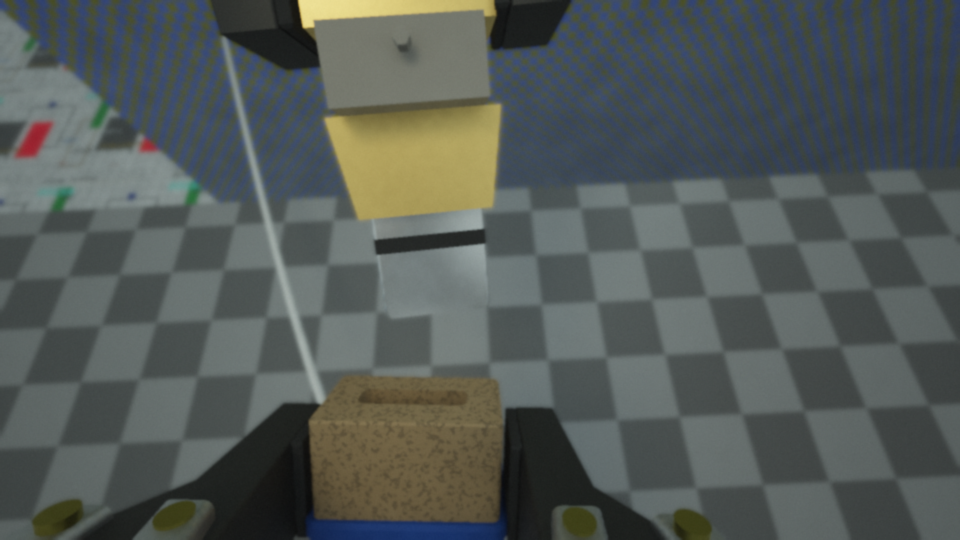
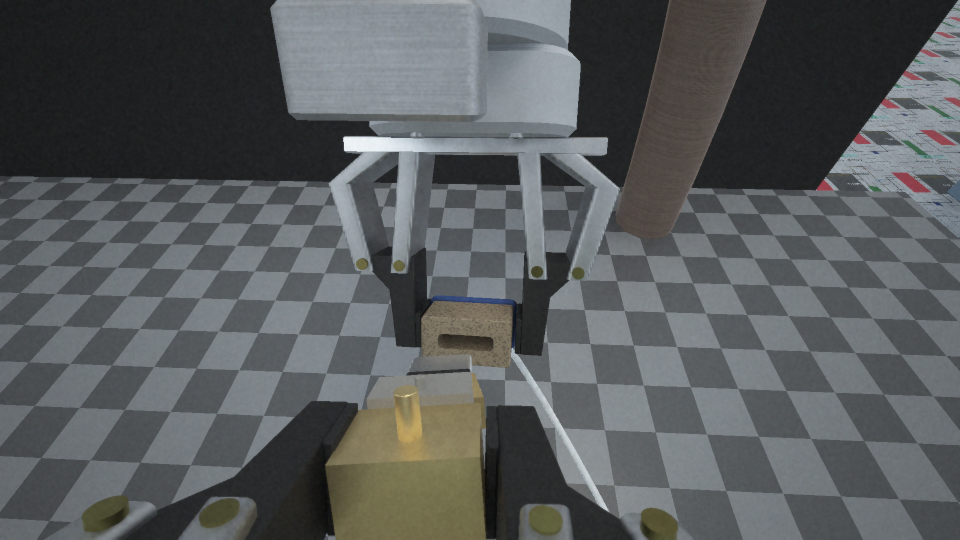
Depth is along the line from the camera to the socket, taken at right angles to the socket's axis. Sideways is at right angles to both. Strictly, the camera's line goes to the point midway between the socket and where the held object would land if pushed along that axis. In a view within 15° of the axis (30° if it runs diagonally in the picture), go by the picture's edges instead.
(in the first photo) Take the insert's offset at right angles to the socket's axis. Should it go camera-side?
No.
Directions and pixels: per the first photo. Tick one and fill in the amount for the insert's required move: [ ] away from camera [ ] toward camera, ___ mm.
Away from camera, 1.8 mm
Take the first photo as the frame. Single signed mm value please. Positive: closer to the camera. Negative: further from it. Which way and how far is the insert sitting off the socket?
1.8
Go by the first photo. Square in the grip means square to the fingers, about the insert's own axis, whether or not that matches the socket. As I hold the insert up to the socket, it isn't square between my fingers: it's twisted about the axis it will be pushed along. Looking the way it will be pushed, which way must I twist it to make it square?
Clockwise
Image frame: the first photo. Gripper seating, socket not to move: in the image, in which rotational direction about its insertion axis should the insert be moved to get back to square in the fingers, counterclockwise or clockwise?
Clockwise
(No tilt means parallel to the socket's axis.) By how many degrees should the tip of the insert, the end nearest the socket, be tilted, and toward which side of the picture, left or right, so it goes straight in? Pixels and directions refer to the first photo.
7° to the left
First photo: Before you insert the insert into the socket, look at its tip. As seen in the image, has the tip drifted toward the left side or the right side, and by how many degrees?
The right side, 7 degrees
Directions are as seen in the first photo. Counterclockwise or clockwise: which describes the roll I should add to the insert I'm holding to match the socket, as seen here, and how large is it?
Clockwise, 5°.
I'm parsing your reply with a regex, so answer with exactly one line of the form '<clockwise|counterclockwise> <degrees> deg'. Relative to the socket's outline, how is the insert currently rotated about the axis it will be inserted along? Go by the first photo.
counterclockwise 5 deg
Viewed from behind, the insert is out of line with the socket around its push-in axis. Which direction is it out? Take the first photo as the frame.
Counterclockwise
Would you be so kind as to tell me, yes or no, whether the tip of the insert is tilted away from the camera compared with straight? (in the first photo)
Yes
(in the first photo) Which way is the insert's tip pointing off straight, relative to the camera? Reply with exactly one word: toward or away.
away
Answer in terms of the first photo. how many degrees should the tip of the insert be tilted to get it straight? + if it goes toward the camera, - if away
+3°
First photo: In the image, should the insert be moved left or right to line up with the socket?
Left
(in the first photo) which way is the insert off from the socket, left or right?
right
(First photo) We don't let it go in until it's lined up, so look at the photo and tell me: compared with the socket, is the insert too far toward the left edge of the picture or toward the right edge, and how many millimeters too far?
Toward the right edge, 4.9 mm
